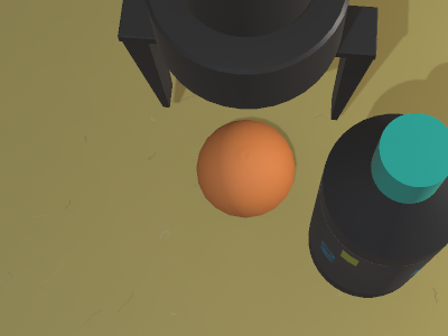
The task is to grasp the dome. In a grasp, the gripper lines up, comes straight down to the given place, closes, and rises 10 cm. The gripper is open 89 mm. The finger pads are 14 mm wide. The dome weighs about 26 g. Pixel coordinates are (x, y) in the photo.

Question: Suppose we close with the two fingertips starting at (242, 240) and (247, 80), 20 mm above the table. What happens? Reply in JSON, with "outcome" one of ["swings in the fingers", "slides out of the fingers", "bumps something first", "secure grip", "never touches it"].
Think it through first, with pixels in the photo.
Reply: Way in: clear.
The fingers overlap it by 8 mm from their tips.
They meet a corner or a slope.
That's too steep for friction to hold.
Answer: {"outcome": "slides out of the fingers"}
